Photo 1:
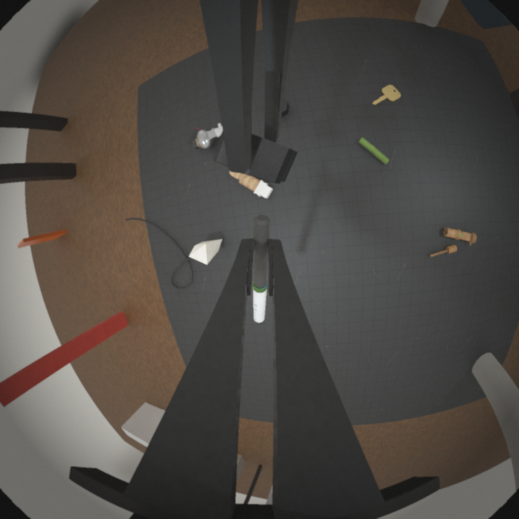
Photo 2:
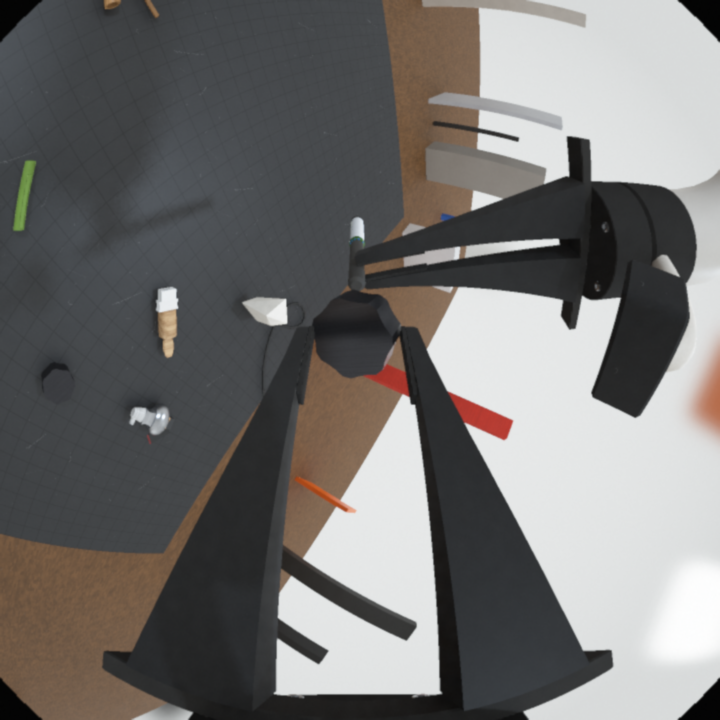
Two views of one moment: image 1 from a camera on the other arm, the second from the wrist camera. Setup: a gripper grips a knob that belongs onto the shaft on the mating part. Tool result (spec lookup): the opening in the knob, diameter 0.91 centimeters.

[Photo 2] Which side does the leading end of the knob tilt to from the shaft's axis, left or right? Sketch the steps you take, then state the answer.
Leading end at [362, 327]
10 mm back along its center line: [354, 335]
If it were straight, that would be at [363, 342]
The difference has a component of 8.4 px left
At about 2.44 px/mm, that's 8.4 / 2.44 = 3.4 mm
Its tail end leans asin(3.4 / 10) = 20° that way, so its leading end points right
Final answer: right
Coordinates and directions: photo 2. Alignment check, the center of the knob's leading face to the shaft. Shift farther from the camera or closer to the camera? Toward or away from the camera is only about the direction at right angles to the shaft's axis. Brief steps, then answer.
Photo 2: leading end at [362, 327], shaft at [356, 285]
Photo 1: leading end at [248, 168], shaft at [261, 217]
Let g be the gap along the axis, d the offset away from photo 2's camera, and s the offset to the right in photo 2
s ≈ 2.7 mm
In photo 2 it looks 18.3 mm out along the axis: 0.47 g + 0.88 d - 0.02 s = 18.3
In photo 1 it looks 21.9 mm out along the axis: 0.8 g + 0.16 d - 0.57 s = 21.9
Solving: g = 28.1 mm, d = 5.8 mm
Final answer: closer
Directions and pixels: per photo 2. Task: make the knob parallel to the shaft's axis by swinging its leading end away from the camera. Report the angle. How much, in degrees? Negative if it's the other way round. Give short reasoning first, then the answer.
Leading end at [362, 327]
10 mm back along its center line: [354, 335]
If it were straight, that would be at [363, 342]
The difference has a component of 4.8 px closer to the camera
At about 1.91 px/mm, that's 4.8 / 1.91 = 2.5 mm
Its tail end leans asin(2.5 / 10) = 14° that way, so its leading end points farther from the camera
Final answer: -14
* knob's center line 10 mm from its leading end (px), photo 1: [256, 148]
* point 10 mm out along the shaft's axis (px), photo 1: [262, 201]
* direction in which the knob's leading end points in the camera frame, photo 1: [-0.36, 0.79, 0.49]
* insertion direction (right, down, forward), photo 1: [-0.01, 0.67, 0.74]
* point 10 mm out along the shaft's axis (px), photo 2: [356, 295]
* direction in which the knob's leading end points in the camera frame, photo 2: [0.34, -0.43, 0.84]
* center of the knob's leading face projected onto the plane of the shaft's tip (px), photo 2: [362, 295]
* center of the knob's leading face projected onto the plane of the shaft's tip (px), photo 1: [249, 218]
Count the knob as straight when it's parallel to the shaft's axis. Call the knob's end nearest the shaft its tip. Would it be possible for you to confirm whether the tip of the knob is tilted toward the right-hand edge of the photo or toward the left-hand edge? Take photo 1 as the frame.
It is tilted toward the left-hand edge.
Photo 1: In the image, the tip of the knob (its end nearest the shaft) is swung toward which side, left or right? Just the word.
left
